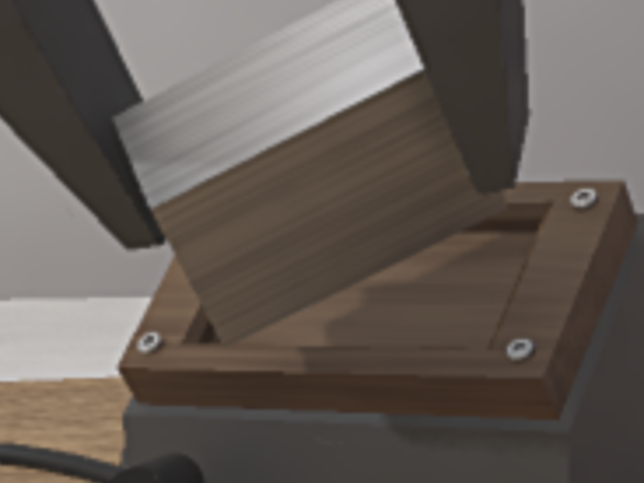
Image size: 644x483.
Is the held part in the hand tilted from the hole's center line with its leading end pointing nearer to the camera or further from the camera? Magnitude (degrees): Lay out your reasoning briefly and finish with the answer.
If it were straight, the held part would be seen about 52° from end-on
It's seen about 48° from end-on
Its tail end leans 52 - 48 = 4° nearer to the camera, so its leading end points further from the camera
So: 4° further
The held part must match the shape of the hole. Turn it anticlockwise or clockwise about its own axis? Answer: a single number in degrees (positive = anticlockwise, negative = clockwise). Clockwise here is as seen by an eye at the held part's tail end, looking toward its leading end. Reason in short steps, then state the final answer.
Across its leading end, its midline runs from (205, 302) to (481, 163)
Matched to the hole, that would run from (209, 230) to (484, 237)
So it's rolled about 39° anticlockwise
So: -39
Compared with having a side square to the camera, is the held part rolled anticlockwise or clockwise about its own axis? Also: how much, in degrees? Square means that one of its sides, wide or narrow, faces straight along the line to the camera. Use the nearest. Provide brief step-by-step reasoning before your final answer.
Across its leading end, its midline runs from (205, 302) to (481, 163)
Square to the camera, that would run from (203, 299) to (483, 166)
So it's rolled about 2° anticlockwise
So: 2° anticlockwise
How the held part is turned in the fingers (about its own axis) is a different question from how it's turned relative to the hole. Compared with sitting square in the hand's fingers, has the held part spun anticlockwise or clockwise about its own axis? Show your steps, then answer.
Across its leading end, its midline runs from (205, 302) to (481, 163)
Square in the fingers, that would run from (202, 251) to (490, 215)
So it's rolled about 28° anticlockwise
So: Anticlockwise
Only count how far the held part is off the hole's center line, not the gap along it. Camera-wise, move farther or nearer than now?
Farther
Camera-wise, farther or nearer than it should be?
Nearer
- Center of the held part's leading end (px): (341, 234)
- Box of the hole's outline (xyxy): [192, 210, 540, 341]
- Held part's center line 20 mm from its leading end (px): (306, 153)
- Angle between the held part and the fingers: 4°
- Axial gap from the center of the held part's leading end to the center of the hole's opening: 12.9 mm
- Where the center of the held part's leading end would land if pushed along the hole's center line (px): (365, 285)
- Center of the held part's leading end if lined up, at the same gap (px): (338, 224)
